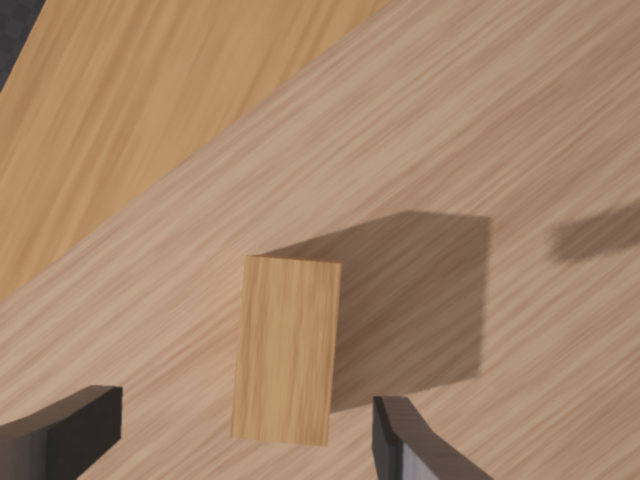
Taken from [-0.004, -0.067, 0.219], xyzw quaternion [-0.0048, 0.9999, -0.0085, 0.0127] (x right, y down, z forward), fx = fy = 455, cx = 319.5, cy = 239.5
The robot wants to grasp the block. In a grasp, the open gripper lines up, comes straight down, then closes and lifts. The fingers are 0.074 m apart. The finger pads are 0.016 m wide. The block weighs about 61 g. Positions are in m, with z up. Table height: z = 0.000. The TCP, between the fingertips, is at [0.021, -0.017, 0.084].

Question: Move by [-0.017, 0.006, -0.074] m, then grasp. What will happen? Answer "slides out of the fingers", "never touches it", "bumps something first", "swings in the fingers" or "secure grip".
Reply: secure grip
